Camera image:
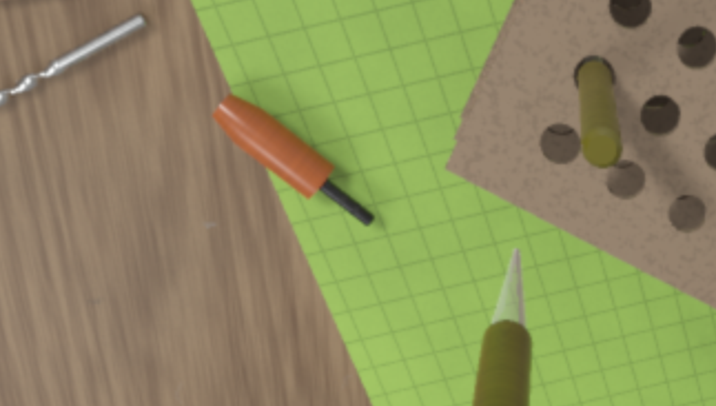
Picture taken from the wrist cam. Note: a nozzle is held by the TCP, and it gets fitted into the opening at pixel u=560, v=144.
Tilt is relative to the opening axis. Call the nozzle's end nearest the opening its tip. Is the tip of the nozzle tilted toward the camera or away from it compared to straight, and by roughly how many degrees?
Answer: Away from the camera, 4°
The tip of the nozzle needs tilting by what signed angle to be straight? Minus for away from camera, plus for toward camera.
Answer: +4°
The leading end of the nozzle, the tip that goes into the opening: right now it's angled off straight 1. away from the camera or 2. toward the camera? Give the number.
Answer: 1
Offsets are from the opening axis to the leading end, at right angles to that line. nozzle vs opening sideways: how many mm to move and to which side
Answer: 7 mm, right
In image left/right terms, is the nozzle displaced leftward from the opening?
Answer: Yes
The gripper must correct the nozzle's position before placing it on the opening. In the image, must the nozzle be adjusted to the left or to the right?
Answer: To the right
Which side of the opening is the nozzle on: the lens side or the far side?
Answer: the far side
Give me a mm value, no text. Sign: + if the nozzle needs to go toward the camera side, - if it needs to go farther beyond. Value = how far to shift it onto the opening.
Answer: 4
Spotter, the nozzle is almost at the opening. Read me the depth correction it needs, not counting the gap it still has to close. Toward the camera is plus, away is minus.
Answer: +4 mm
